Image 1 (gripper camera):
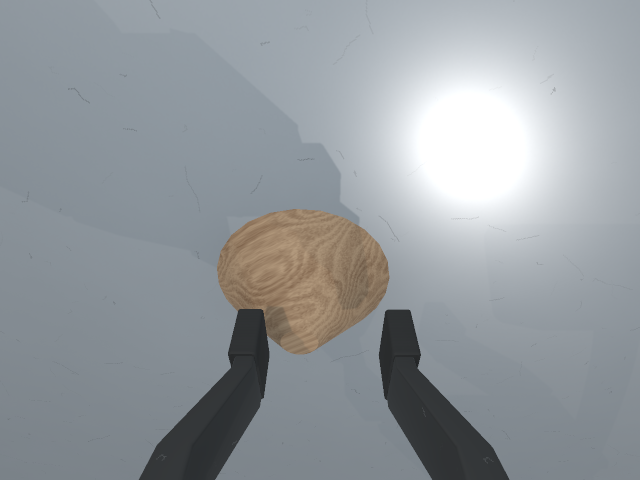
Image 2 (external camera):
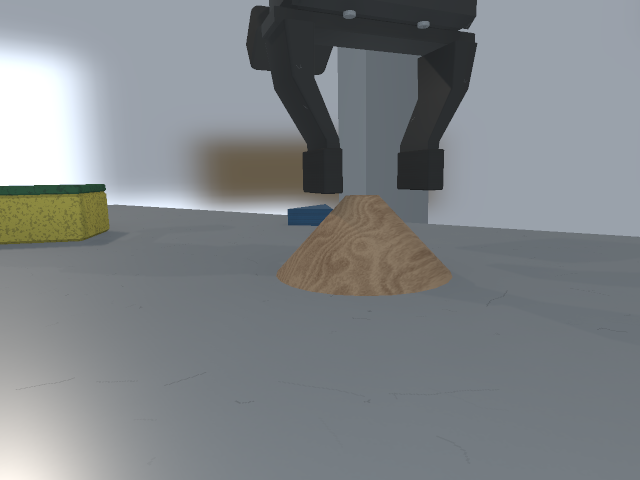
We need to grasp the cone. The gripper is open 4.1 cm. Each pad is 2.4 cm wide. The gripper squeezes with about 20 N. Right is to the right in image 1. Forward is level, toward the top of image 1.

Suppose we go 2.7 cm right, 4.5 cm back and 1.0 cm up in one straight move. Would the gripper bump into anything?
No
